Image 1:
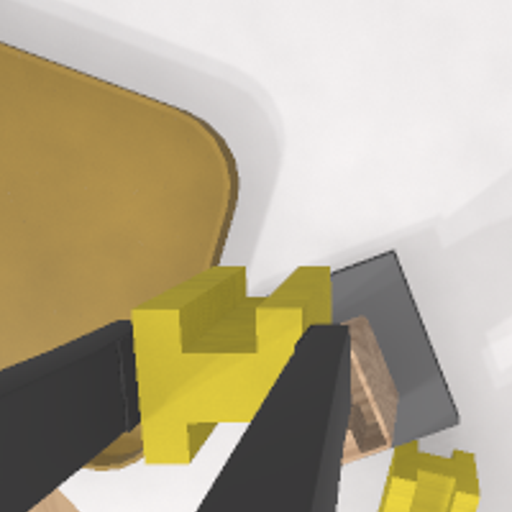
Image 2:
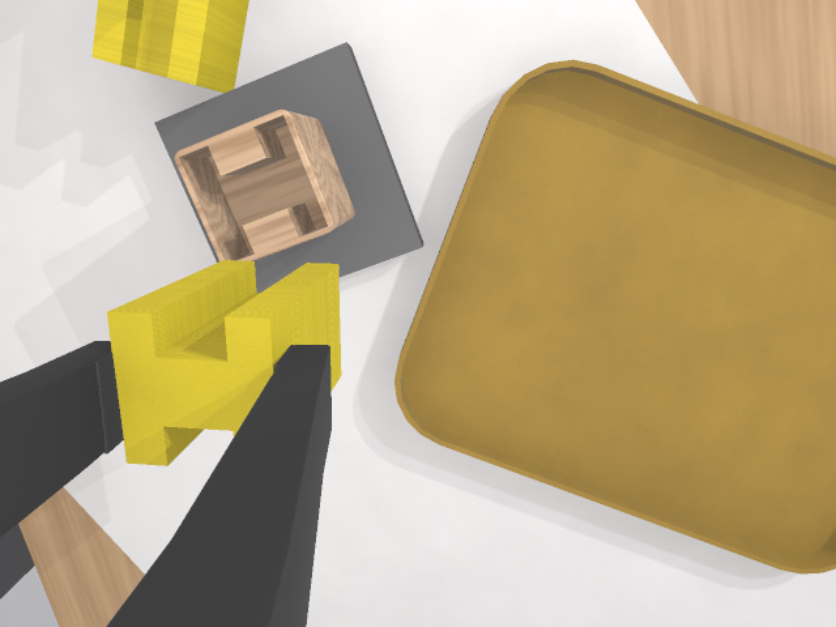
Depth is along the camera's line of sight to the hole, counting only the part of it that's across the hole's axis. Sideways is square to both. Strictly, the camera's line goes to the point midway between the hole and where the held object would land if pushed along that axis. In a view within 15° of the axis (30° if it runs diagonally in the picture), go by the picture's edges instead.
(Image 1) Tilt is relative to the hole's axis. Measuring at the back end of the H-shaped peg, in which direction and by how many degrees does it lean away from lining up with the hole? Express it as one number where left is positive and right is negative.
-2.0°
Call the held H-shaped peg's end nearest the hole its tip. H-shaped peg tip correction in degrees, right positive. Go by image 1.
2.0
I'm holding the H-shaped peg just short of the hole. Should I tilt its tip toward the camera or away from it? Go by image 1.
Toward the camera.
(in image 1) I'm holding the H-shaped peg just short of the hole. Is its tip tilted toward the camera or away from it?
Away from the camera.
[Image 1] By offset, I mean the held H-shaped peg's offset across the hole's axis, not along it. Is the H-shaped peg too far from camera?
No
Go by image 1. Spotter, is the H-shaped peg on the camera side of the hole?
Yes
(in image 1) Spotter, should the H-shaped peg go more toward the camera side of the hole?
No
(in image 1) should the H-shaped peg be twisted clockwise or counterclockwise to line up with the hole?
counterclockwise
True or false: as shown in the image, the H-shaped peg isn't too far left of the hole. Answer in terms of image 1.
False
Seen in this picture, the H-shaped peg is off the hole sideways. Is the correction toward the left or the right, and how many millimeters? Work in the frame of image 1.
Toward the right, 32 mm
